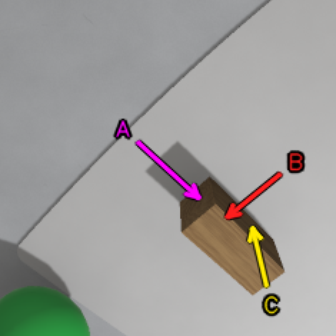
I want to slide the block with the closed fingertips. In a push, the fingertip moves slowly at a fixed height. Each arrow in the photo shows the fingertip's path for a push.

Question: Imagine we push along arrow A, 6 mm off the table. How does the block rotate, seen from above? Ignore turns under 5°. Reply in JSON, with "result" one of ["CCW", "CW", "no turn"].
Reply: {"result": "no turn"}
